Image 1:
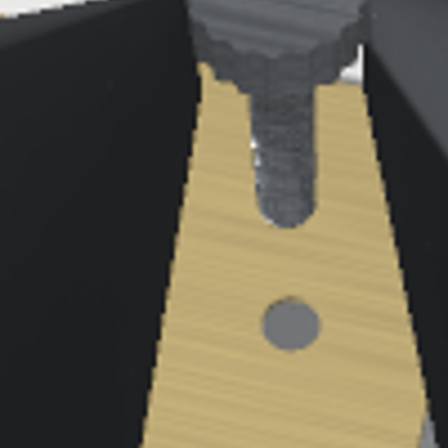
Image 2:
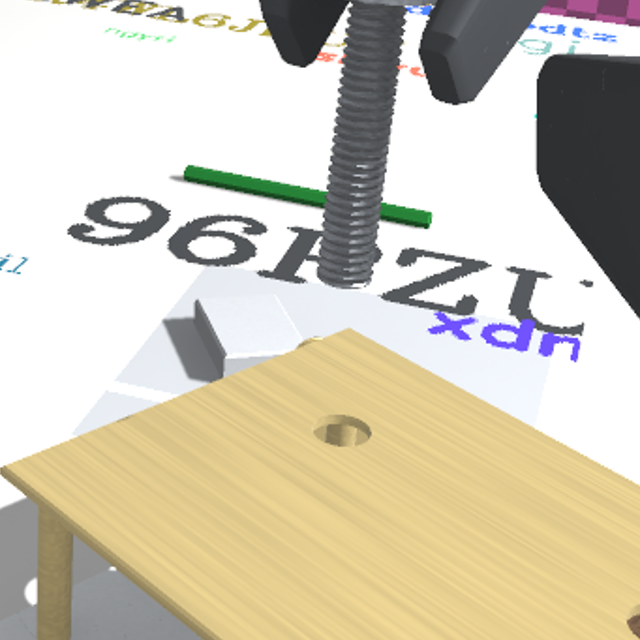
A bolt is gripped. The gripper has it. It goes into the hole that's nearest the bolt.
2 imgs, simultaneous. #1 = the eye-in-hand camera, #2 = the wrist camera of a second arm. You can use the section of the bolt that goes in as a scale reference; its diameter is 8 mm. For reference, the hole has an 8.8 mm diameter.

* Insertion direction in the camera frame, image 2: [-0.07, 0.92, 0.38]
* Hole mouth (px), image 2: (341, 430)
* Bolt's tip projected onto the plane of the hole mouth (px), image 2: (326, 443)
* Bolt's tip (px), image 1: (287, 203)
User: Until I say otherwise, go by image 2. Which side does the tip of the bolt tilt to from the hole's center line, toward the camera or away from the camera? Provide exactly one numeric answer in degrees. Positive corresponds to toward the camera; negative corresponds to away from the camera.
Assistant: 3
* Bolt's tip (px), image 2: (343, 278)
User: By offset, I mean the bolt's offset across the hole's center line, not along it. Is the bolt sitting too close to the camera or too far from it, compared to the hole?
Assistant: Too close
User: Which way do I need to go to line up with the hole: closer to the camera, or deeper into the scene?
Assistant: Deeper into the scene.
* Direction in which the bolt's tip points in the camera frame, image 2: [-0.10, 0.94, 0.34]
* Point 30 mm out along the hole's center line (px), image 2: (361, 246)
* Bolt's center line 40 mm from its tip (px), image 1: (279, 27)
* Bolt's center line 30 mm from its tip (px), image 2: (370, 69)
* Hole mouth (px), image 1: (291, 323)
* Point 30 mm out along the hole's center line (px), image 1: (286, 219)
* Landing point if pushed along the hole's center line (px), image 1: (291, 296)
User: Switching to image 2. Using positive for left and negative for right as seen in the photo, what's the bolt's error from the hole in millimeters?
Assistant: +1.9 mm
